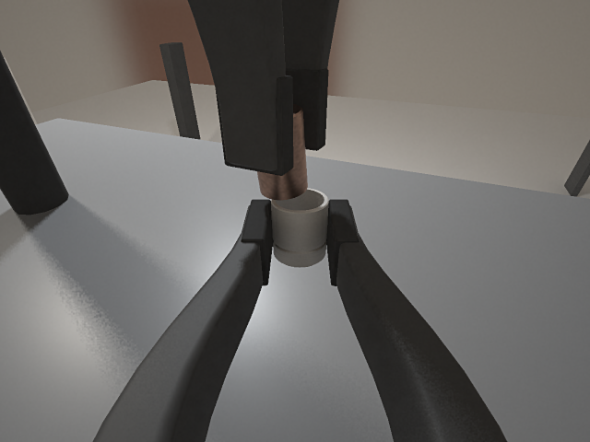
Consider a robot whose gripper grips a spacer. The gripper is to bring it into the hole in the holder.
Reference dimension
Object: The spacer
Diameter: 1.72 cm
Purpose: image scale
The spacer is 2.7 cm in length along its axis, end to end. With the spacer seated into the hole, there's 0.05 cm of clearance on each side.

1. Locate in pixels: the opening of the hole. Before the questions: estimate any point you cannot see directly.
[299, 198]
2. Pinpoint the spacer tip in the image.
[283, 187]
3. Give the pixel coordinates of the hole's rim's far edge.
[299, 188]
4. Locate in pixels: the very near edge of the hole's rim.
[300, 210]
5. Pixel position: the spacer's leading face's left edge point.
[260, 189]
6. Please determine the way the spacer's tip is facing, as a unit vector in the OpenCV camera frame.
[0.08, 0.80, 0.59]
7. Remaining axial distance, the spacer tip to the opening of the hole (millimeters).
5.2 mm
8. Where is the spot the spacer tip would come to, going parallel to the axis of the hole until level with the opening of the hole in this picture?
[284, 200]
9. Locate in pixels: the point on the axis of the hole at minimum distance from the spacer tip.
[299, 185]
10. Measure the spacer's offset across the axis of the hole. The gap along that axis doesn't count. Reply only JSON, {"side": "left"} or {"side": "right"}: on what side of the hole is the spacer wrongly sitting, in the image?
{"side": "left"}
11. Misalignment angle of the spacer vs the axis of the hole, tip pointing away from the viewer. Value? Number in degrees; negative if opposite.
6
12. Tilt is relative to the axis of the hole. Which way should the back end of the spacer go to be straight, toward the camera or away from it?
Away from the camera, by 6°.
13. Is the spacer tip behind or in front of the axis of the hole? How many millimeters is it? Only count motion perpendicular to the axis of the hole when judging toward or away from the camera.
1.0 mm in front
